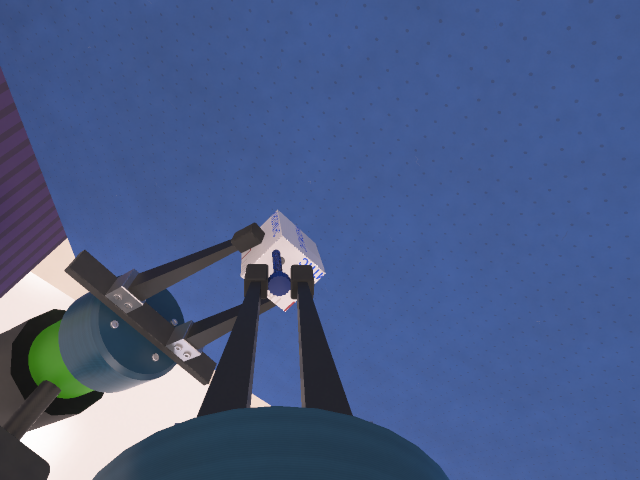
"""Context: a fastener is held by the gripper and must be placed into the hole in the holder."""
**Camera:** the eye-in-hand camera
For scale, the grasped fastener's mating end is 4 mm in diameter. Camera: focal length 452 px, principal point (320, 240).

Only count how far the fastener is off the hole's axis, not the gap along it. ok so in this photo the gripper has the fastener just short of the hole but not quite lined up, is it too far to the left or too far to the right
too far to the left

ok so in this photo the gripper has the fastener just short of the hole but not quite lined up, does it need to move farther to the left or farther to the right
farther to the right

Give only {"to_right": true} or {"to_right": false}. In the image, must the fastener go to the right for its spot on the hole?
{"to_right": true}

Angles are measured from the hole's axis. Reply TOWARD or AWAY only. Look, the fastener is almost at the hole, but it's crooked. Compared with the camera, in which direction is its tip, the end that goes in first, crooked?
TOWARD

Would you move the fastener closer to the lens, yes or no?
No

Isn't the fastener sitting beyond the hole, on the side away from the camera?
No
